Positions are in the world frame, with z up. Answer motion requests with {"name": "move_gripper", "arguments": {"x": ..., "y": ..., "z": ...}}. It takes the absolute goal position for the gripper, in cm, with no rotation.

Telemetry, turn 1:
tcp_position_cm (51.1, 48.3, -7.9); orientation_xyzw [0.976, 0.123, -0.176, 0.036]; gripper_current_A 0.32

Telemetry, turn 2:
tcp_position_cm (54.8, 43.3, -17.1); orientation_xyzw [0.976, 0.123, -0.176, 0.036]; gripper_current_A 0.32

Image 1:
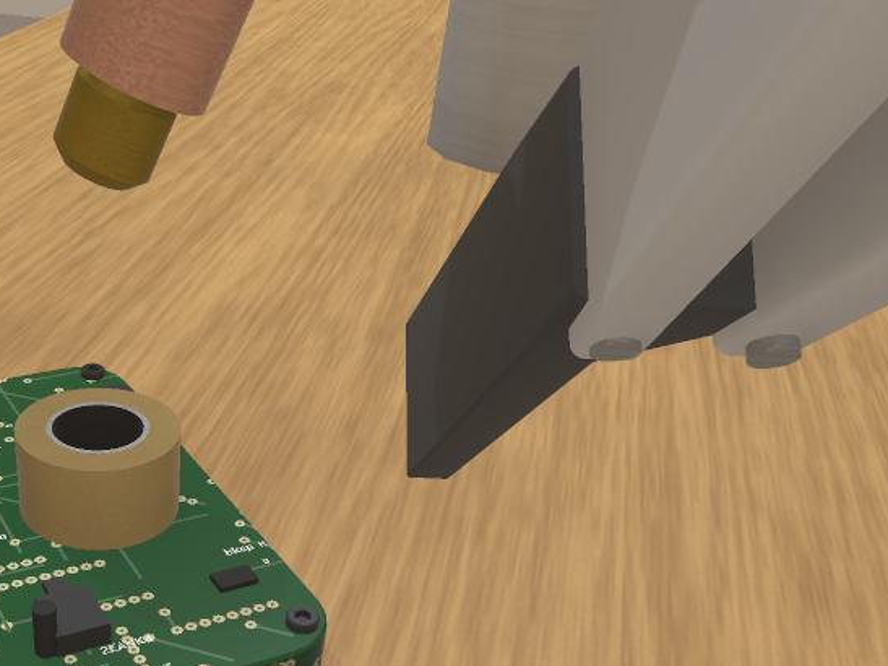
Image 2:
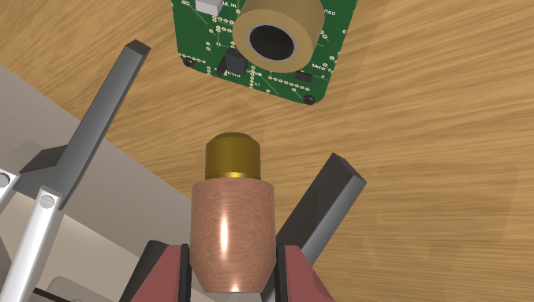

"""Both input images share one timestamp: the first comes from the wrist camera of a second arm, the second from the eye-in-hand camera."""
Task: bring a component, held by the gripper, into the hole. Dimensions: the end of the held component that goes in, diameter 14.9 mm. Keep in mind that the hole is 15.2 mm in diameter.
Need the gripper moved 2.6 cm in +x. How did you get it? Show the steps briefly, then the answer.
Now at (54.8, 43.3, -17.1)
Move by (2.6, 0.0, 0.0)
x: 54.8 + 2.6 = 57.4
y: 43.3 + 0.0 = 43.3
z: -17.1 + 0.0 = -17.1
Answer: {"name": "move_gripper", "arguments": {"x": 57.4, "y": 43.3, "z": -17.1}}
